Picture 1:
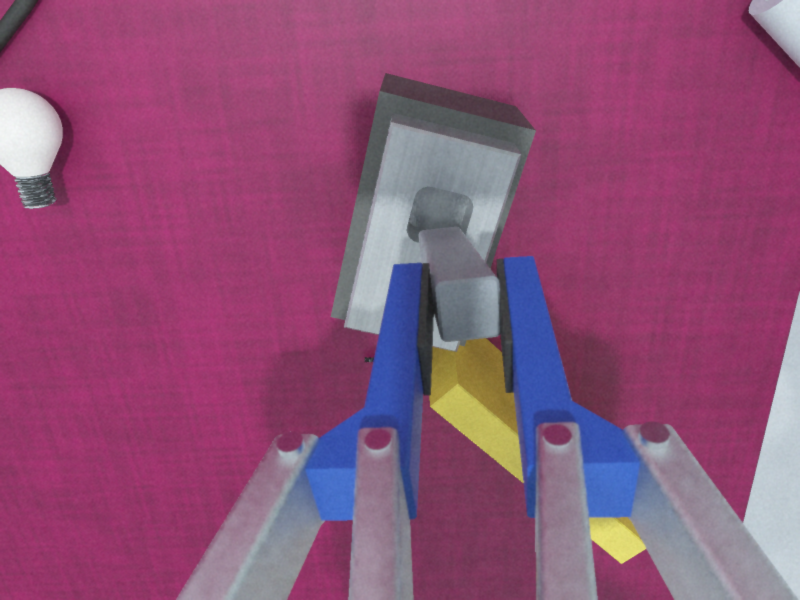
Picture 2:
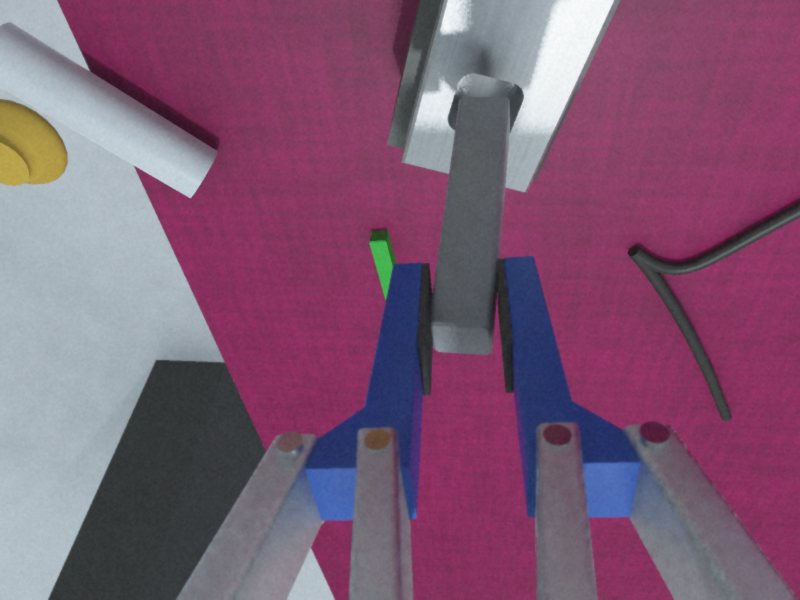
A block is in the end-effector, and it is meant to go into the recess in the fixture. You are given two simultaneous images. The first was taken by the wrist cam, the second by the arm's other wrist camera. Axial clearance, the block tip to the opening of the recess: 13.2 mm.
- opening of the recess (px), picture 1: [439, 218]
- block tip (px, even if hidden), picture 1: [441, 249]
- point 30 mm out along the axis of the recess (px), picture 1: [443, 251]
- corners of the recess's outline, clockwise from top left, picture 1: [418, 183], [476, 197], [460, 252], [403, 239]
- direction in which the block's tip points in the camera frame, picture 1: [-0.02, -0.26, 0.97]
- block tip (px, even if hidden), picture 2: [485, 114]
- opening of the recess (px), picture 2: [484, 108]
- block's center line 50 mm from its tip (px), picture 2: [469, 256]
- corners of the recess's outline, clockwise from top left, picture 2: [462, 69], [528, 87], [505, 144], [443, 128]
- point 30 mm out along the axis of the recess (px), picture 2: [483, 166]
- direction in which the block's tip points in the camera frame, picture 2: [0.14, -0.85, 0.51]
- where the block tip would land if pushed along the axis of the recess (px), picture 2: [485, 90]
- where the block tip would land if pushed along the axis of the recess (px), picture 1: [439, 234]

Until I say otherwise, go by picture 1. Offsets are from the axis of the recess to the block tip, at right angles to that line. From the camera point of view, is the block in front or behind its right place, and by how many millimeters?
Behind, 5.9 mm

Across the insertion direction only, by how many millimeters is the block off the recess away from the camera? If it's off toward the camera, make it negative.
+5.9 mm

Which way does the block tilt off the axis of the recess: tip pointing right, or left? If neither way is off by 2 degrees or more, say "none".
left

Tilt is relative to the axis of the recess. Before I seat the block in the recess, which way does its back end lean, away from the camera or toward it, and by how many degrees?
Toward the camera, by 11 degrees.

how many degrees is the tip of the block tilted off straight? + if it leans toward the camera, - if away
-11°

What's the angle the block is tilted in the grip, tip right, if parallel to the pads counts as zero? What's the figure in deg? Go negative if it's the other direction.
-7

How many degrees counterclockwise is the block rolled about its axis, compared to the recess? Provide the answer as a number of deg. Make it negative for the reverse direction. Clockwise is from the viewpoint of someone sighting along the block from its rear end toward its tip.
20

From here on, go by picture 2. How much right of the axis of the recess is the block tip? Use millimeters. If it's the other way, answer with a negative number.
0.1

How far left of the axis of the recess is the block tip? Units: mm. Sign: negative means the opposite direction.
-0.1

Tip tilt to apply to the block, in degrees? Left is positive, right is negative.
+3°
